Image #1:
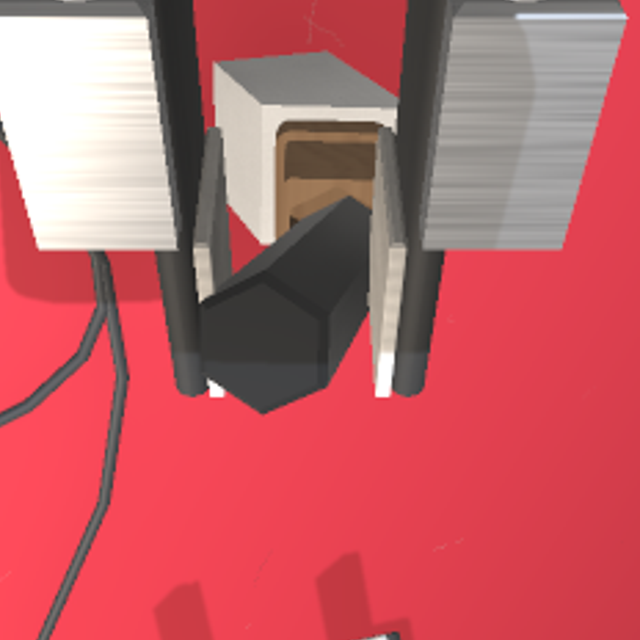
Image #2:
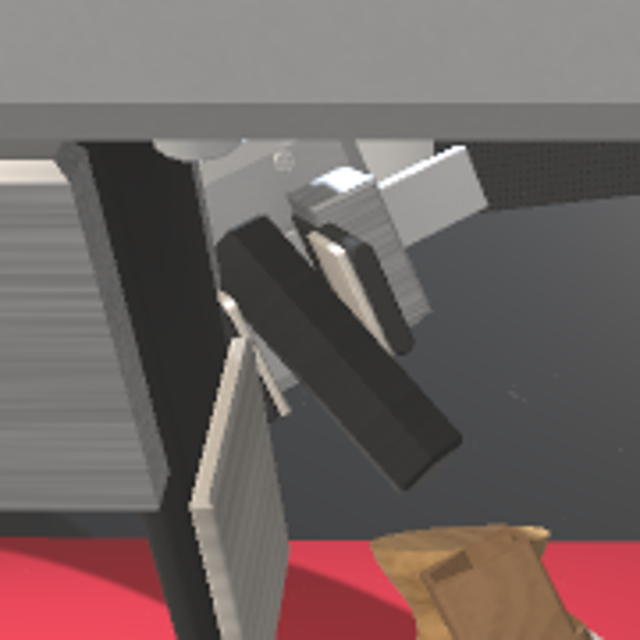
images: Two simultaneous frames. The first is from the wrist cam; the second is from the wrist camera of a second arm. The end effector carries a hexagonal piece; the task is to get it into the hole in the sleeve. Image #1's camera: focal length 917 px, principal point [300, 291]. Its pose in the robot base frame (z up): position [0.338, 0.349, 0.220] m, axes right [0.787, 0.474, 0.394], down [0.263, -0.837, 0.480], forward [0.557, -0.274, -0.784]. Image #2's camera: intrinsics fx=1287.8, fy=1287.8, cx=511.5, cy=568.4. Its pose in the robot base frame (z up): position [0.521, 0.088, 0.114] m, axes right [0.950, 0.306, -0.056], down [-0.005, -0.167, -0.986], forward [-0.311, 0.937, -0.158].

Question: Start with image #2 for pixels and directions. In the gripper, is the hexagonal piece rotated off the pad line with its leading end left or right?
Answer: right
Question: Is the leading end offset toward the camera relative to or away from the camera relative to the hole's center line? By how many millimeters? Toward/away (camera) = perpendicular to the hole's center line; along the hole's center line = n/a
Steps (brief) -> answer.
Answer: Image #2: leading end at [434, 470], hole at [472, 556]
Image #1: leading end at [347, 244], hole at [334, 233]
Let g be the gap along the axis, d the offset away from image #2's camera, and s the offset to the right in image #2
s ≈ 0.9 mm
In image #2 it looks 17.8 mm out along the axis: 0.98 g + 0.2 d = 17.8
In image #1 it looks 2.1 mm out along the axis: 0.46 g - 0.87 d + 0.18 s = 2.1
Solving: g = 16.8 mm, d = 6.7 mm
Answer: away, 6.7 mm
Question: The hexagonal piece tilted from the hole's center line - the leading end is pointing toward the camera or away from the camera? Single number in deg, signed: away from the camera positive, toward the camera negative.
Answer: -14
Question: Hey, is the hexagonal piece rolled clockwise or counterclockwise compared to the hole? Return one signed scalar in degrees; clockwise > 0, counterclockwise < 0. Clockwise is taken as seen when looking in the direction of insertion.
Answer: -2
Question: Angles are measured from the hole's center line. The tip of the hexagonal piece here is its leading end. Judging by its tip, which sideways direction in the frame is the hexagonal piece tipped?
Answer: Right
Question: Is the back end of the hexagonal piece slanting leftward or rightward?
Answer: It slants leftward.
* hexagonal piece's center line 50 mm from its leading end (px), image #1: [277, 327]
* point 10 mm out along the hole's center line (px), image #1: [335, 258]
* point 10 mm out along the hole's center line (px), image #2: [448, 509]
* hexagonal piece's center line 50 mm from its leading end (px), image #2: [260, 274]
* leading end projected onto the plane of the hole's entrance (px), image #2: [474, 548]
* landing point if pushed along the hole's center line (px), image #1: [343, 203]
